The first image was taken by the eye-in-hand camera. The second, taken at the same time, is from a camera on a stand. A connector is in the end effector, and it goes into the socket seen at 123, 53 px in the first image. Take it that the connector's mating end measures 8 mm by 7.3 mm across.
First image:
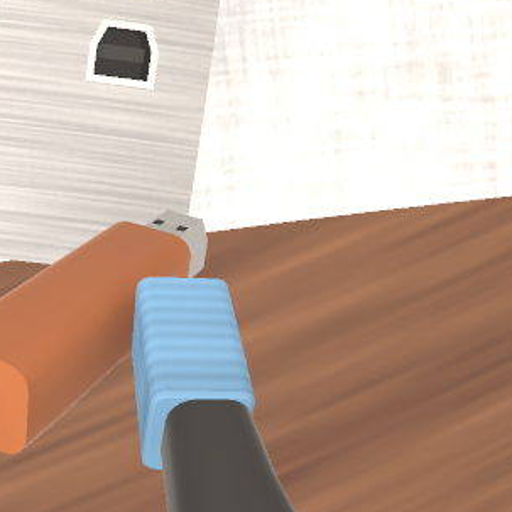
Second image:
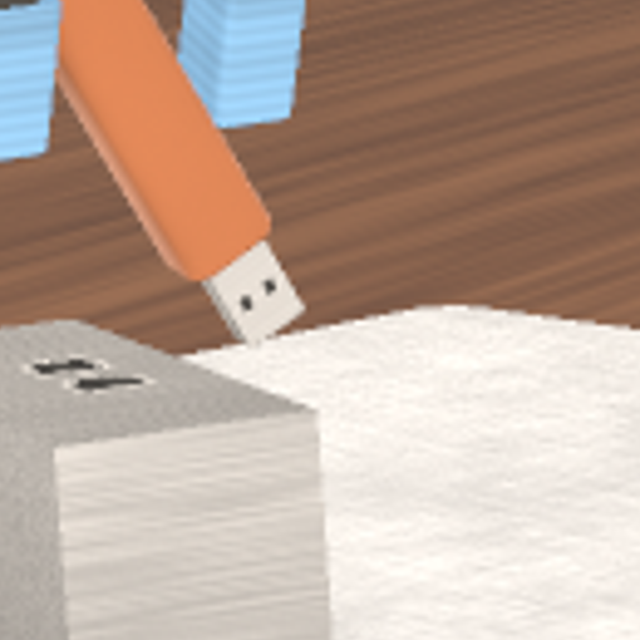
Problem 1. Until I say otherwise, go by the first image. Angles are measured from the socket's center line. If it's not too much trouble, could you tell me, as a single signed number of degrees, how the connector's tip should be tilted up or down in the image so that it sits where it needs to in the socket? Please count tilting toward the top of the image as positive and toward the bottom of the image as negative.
-7°
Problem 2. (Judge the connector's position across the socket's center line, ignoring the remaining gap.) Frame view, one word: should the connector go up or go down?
up
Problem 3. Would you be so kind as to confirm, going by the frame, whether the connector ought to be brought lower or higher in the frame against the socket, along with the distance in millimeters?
Higher, 26.5 mm
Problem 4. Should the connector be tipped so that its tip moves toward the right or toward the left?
Its tip should move toward the left.
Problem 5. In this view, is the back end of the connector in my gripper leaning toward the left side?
Yes
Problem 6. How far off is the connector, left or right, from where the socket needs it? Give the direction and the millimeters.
8.2 mm right
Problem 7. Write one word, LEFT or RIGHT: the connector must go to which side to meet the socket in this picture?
LEFT
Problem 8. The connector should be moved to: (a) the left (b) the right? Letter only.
a
